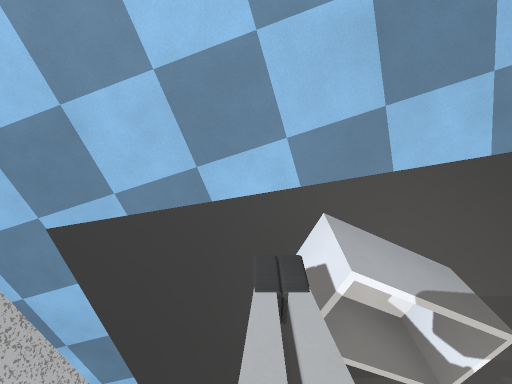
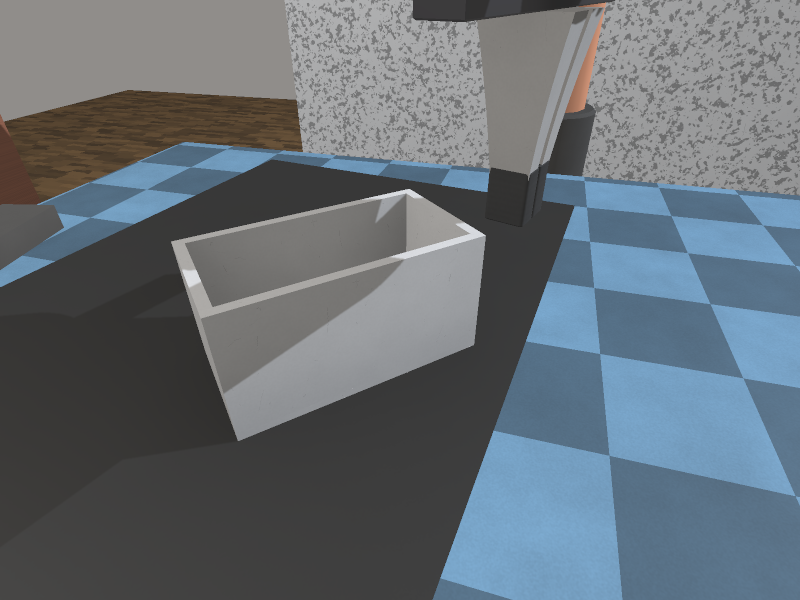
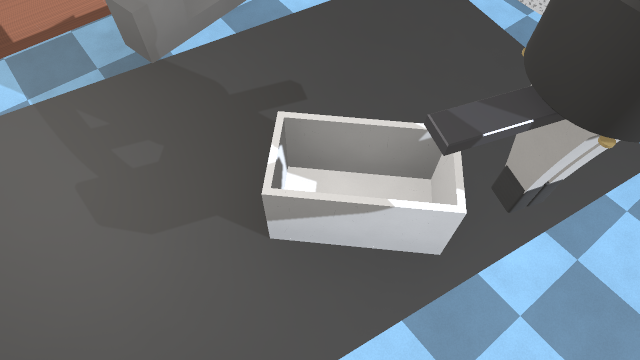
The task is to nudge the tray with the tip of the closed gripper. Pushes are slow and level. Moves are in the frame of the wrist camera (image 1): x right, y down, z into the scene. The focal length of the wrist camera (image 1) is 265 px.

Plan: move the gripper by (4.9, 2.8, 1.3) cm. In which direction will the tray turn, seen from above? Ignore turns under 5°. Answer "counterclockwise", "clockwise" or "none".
none

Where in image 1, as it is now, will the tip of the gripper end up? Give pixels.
(372, 318)

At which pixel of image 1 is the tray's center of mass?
(379, 296)

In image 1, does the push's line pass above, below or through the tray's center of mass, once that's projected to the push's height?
Through it

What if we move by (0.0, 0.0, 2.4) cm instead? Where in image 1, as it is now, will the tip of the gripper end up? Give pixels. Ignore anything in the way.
(273, 256)
